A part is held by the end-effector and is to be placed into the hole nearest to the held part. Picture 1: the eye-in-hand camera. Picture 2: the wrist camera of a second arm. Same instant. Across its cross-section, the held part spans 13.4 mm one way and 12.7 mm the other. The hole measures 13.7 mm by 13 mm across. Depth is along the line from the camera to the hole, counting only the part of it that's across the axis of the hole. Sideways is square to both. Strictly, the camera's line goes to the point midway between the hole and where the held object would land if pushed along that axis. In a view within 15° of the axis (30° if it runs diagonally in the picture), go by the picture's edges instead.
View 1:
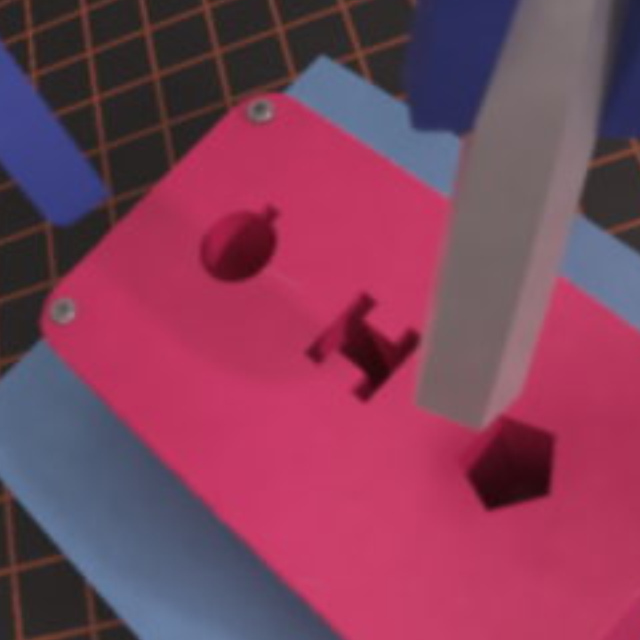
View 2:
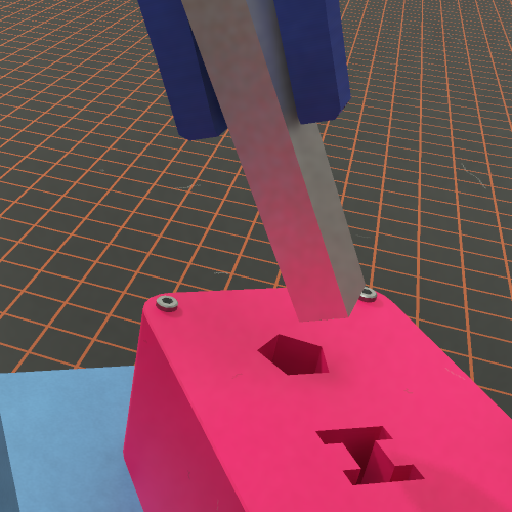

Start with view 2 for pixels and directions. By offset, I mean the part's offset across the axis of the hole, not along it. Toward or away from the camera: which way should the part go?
Away from the camera

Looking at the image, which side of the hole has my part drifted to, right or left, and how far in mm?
Right, 3.0 mm

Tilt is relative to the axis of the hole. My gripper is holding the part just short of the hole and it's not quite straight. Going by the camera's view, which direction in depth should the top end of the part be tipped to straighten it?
Away from the camera

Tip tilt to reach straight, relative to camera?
17° toward the camera.

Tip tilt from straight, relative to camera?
17° away from the camera.

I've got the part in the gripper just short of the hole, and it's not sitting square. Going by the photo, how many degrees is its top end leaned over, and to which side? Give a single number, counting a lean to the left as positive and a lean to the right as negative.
23°

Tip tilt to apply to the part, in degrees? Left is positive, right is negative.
+23°
